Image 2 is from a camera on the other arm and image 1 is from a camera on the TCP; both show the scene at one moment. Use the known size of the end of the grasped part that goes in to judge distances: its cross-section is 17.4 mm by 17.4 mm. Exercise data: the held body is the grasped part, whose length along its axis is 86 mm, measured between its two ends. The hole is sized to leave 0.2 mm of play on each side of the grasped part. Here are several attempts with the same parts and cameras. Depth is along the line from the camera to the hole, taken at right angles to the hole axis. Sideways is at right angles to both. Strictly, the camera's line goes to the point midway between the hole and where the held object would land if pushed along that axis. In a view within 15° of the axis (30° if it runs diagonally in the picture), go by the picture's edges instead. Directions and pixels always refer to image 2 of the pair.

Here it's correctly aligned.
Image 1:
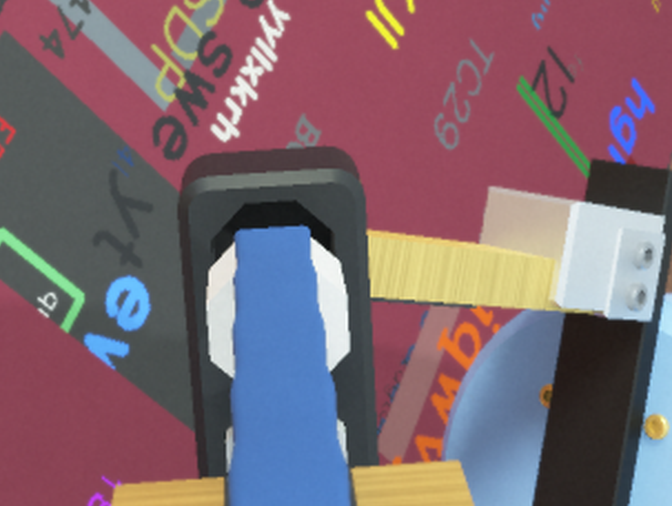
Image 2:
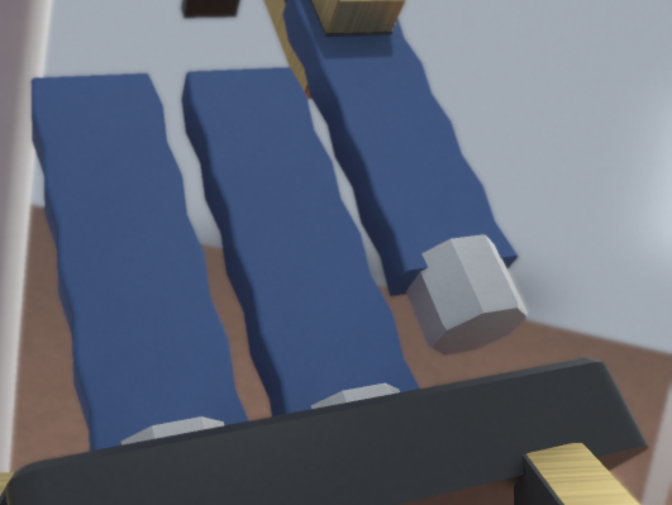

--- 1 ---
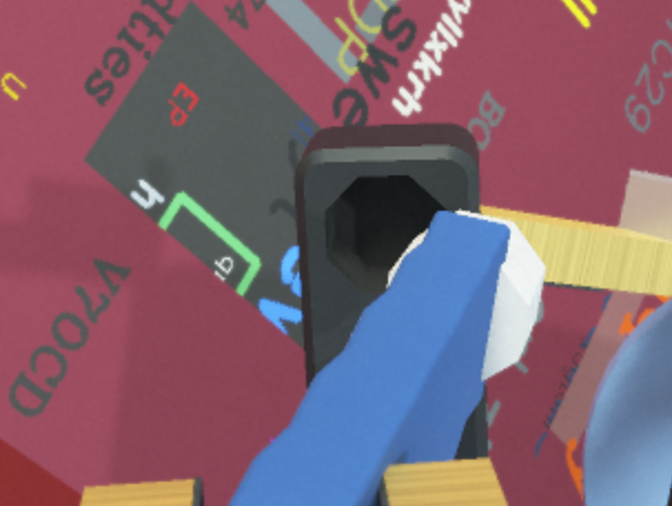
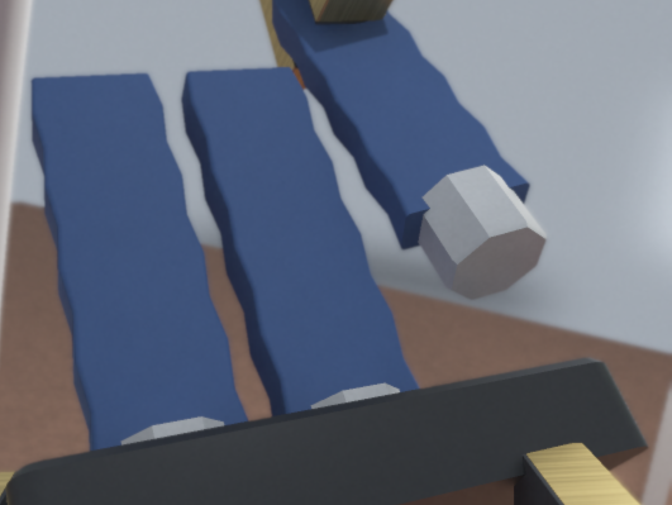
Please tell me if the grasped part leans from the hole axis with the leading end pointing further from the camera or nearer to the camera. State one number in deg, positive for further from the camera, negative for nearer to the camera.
-9
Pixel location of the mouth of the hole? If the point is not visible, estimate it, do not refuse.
(507, 395)
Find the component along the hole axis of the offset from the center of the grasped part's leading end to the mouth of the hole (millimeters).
18

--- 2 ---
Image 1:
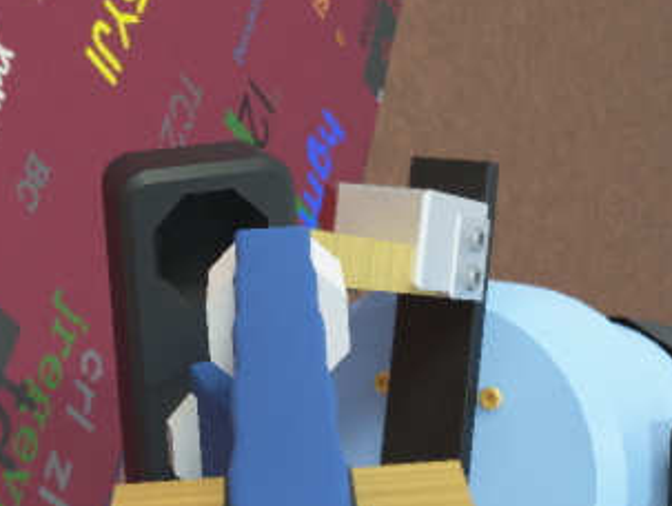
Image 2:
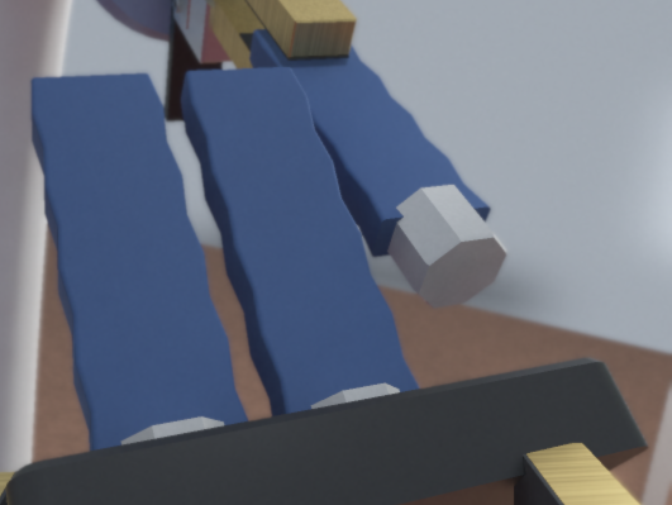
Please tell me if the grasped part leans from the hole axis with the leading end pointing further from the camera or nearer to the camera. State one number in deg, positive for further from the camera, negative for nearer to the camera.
-12
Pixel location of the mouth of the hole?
(507, 395)
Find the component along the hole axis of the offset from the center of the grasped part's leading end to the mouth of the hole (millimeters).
23

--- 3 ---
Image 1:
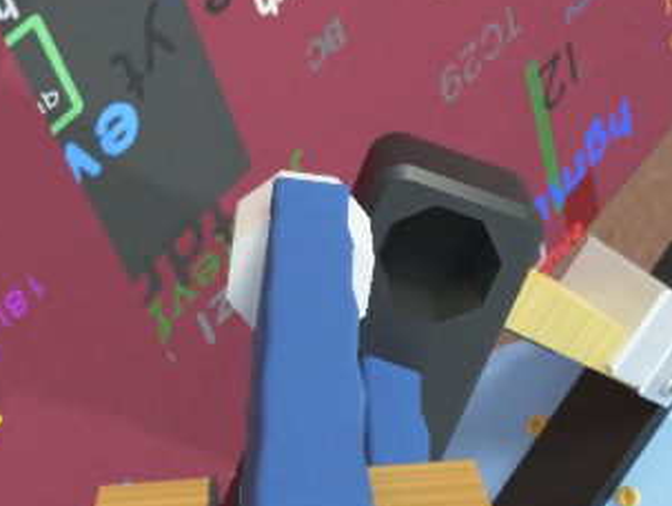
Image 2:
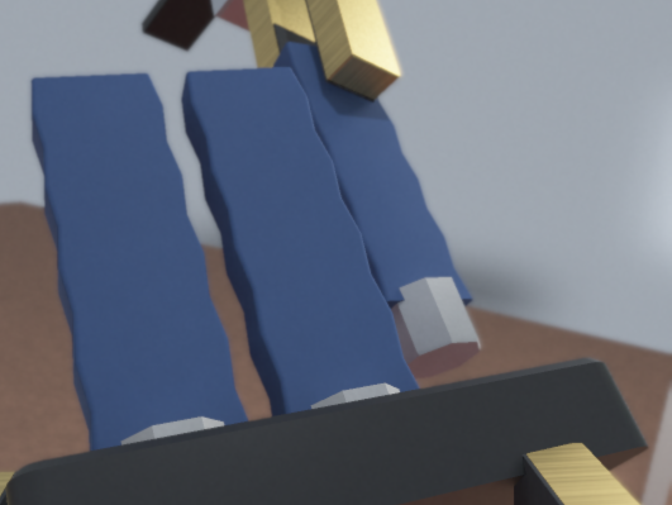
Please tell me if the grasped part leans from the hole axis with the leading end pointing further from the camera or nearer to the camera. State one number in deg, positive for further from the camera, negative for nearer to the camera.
0
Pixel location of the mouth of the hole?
(507, 395)
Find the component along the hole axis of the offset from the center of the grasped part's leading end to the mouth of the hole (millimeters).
17

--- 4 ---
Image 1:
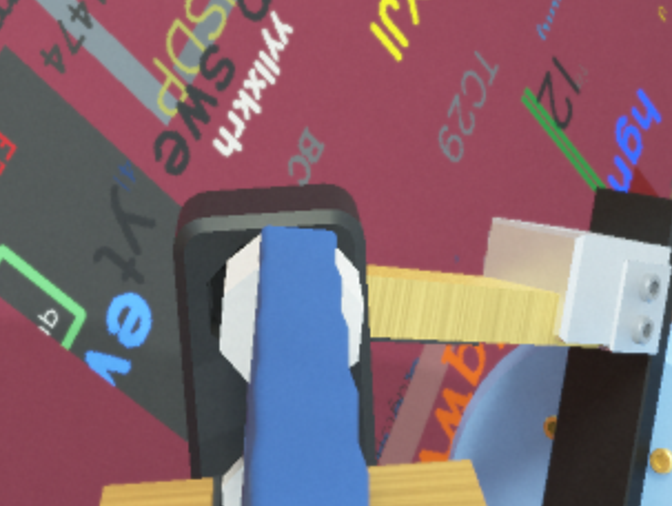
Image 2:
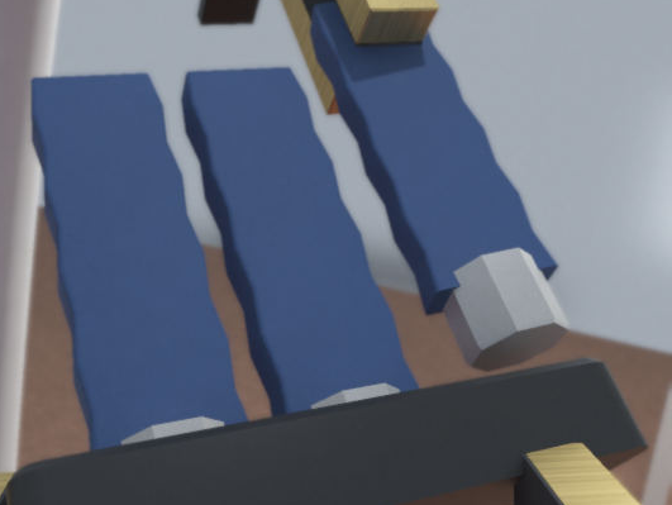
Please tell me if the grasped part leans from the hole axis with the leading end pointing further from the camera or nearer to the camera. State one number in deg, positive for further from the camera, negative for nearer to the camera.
-1
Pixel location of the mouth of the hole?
(507, 395)
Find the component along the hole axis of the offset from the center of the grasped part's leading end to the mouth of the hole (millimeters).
7
